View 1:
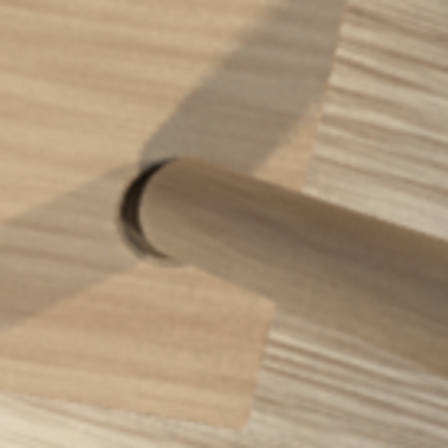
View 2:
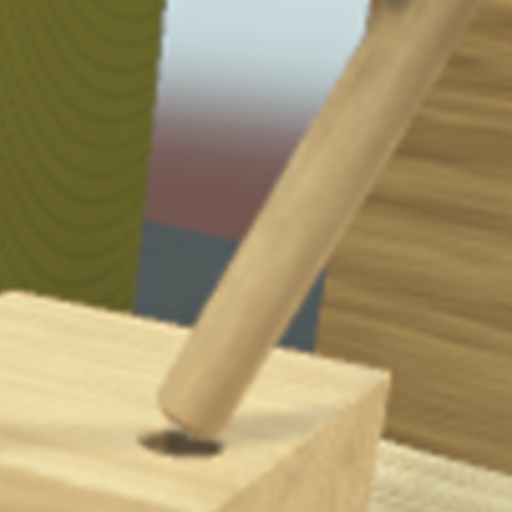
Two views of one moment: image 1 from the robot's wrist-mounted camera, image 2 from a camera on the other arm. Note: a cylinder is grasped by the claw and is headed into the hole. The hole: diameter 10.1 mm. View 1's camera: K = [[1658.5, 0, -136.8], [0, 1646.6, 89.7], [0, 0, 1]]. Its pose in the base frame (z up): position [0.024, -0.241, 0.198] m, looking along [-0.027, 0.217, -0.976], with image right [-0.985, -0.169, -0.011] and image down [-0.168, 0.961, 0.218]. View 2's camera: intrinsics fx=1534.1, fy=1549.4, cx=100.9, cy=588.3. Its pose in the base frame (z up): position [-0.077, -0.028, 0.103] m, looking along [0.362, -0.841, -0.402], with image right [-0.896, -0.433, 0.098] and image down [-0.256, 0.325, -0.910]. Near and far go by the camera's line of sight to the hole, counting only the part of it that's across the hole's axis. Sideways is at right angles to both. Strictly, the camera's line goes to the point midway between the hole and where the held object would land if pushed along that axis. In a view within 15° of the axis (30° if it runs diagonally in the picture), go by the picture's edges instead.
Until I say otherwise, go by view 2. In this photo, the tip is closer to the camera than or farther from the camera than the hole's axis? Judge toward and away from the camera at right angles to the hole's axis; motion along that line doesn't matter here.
Farther
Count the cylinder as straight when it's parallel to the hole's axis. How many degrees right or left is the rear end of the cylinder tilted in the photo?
23° right.
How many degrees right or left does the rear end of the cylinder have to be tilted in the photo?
23° left.
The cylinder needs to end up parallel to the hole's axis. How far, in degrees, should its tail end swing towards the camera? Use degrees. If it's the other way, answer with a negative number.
-1
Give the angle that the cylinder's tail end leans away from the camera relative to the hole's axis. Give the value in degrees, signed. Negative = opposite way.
-1
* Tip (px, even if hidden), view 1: (177, 204)
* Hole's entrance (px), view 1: (173, 212)
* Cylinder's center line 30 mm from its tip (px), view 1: (386, 284)
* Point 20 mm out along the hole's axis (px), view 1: (213, 280)
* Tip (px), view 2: (185, 420)
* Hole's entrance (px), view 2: (180, 443)
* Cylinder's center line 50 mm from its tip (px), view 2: (405, 48)
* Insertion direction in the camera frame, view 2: [-0.10, 0.91, 0.40]
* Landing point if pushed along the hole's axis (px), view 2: (182, 439)
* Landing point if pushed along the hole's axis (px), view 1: (172, 197)
